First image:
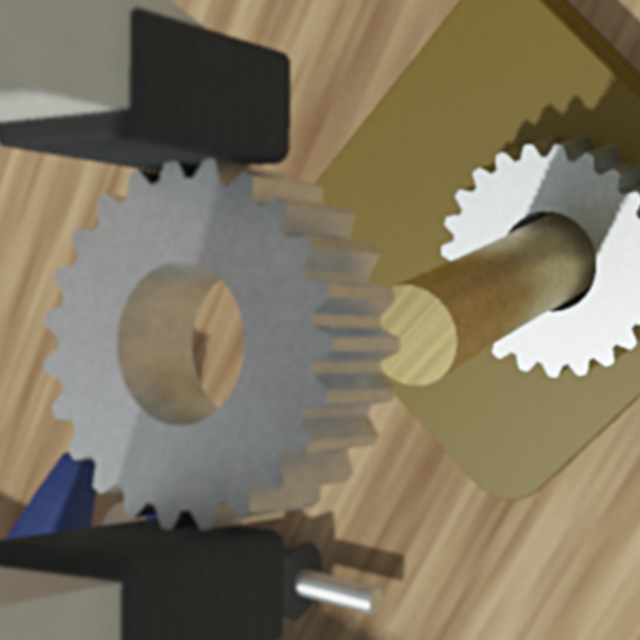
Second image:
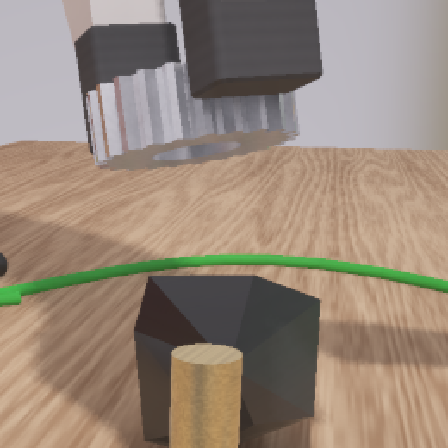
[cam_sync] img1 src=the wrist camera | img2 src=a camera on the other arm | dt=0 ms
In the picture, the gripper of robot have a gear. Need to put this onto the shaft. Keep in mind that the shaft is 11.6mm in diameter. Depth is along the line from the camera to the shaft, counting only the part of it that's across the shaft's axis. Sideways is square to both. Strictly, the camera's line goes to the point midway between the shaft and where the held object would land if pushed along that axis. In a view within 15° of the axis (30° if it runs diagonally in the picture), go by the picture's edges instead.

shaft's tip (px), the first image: [409, 335]
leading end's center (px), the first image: [251, 344]
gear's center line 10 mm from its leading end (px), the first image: [181, 343]
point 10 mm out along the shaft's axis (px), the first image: [366, 358]
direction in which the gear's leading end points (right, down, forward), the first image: [0.53, 0.03, 0.85]
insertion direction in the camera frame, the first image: [0.47, -0.23, 0.85]
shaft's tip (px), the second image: [206, 353]
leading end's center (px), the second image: [196, 151]
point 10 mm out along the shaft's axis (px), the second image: [208, 293]
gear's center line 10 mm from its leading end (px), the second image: [188, 86]
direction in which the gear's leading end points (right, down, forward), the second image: [0.14, 0.98, 0.15]
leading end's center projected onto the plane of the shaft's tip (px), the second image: [191, 342]
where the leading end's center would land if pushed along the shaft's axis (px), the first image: [407, 274]
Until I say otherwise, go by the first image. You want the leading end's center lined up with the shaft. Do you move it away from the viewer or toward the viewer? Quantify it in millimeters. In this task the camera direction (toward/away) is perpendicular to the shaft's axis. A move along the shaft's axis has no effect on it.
away, 3 mm
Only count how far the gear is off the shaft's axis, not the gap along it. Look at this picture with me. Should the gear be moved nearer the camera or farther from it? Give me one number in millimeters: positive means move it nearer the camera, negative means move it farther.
-3 mm
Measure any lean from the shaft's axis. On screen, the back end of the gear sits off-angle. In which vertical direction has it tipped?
Up
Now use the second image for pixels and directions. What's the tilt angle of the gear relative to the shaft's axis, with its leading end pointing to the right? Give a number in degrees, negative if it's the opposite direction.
+9
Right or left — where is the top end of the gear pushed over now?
It is pushed over to the left.
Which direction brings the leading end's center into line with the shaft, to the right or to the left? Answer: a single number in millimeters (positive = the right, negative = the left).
+3
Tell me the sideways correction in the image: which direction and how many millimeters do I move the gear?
Right, 3 mm
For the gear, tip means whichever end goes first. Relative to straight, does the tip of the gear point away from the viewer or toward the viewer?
toward
